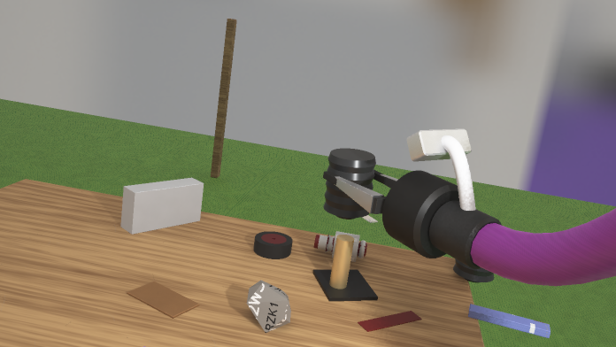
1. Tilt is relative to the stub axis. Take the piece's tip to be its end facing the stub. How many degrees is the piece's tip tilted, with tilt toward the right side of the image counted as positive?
2.8°
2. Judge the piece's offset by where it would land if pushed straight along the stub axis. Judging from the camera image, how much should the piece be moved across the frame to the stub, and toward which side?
4 mm toward the right
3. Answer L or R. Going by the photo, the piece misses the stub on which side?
L
